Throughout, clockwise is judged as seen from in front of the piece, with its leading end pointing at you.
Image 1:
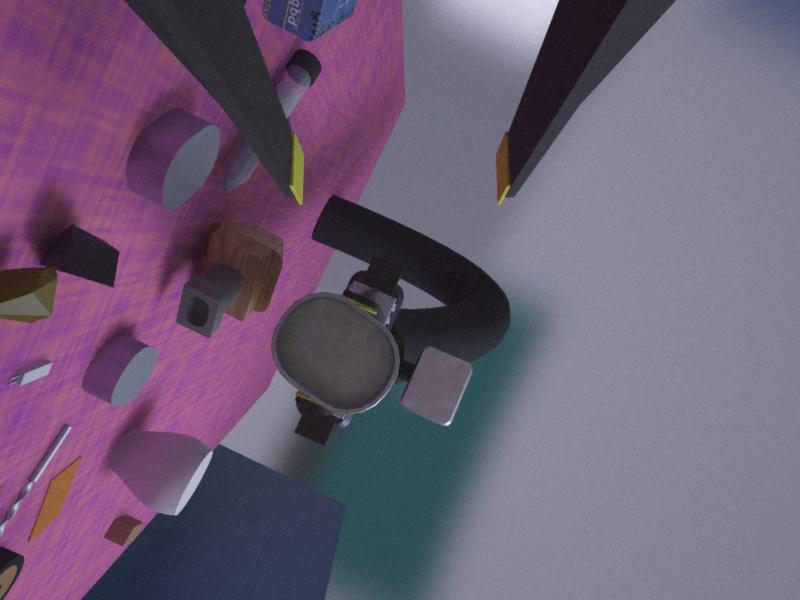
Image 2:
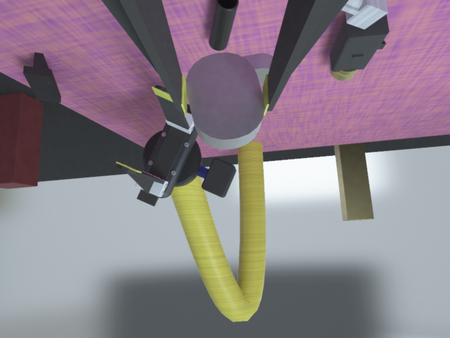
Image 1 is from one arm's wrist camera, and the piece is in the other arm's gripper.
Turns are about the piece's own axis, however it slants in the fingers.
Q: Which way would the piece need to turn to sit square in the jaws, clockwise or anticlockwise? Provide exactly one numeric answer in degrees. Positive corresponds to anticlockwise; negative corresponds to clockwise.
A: +13
